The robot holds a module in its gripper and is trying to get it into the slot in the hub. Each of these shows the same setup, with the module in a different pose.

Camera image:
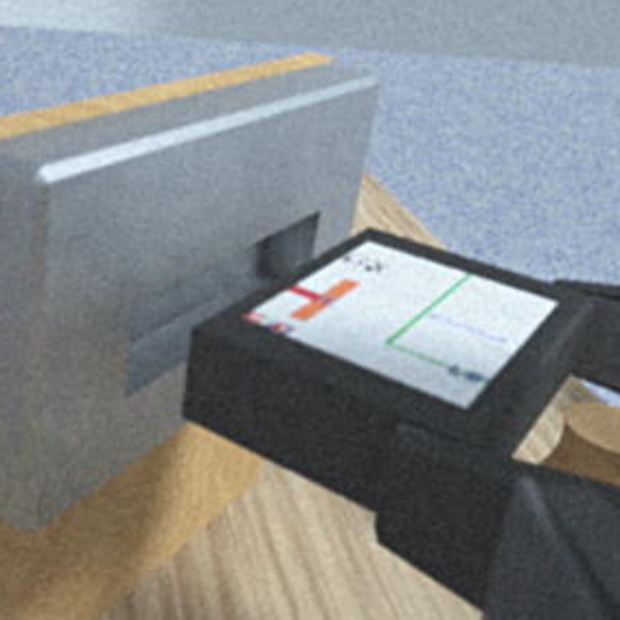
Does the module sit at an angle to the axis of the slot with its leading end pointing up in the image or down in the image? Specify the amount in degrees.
0°
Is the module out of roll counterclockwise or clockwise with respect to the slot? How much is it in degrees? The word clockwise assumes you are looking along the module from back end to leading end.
0°
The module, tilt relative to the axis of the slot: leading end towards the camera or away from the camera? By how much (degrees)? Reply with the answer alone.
0°
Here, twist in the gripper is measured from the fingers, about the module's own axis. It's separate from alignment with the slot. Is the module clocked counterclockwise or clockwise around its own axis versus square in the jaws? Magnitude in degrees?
0°
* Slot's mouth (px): (234, 293)

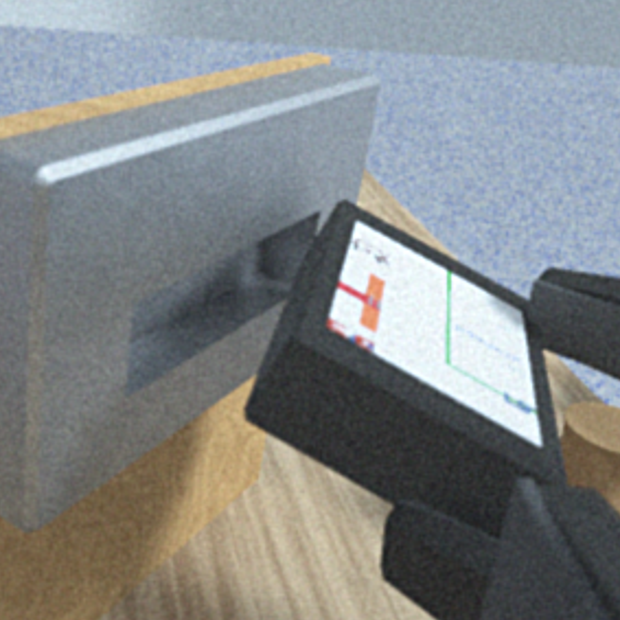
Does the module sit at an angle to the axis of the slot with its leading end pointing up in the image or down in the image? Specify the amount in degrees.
9° up
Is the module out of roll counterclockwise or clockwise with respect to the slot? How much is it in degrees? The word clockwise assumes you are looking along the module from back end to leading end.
2° clockwise
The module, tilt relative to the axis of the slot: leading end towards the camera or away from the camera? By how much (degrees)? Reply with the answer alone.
27° towards
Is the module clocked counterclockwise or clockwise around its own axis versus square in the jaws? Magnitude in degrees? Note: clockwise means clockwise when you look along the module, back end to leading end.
24° clockwise
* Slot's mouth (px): (234, 293)

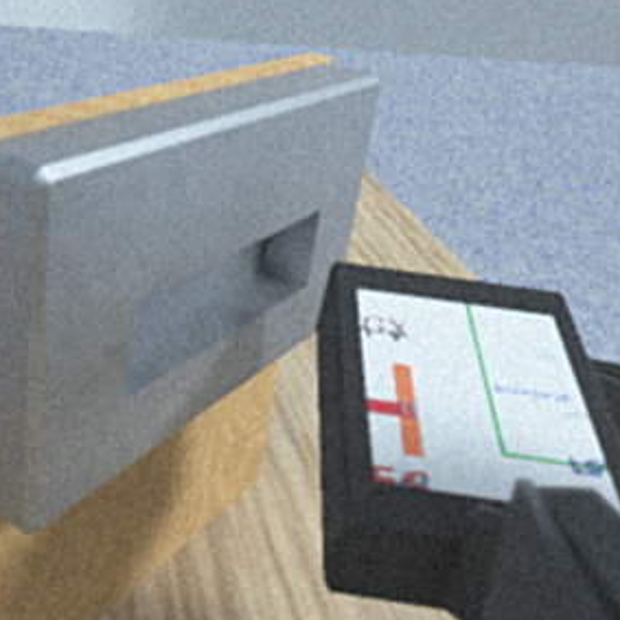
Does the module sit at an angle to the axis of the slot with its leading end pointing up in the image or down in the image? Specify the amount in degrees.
14° down
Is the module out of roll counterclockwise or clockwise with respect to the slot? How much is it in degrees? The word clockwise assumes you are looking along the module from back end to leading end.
12° counterclockwise
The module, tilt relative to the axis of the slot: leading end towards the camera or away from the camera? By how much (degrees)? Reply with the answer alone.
28° towards
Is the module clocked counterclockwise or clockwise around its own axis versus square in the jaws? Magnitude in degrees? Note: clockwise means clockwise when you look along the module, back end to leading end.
12° counterclockwise
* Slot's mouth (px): (234, 293)
